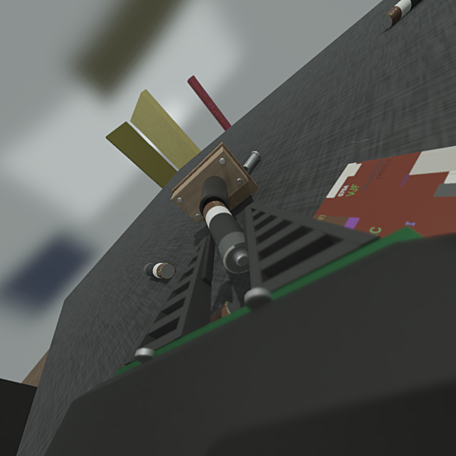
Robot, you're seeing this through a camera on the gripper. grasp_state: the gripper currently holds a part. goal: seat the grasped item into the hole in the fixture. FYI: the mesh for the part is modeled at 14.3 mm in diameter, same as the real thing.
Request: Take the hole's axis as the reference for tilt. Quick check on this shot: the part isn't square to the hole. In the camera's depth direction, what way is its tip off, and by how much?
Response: Away from the camera, 5.7°

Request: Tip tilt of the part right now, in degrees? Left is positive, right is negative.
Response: +12.0°

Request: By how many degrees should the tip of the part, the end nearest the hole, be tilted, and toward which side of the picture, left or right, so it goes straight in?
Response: 12.0° to the right
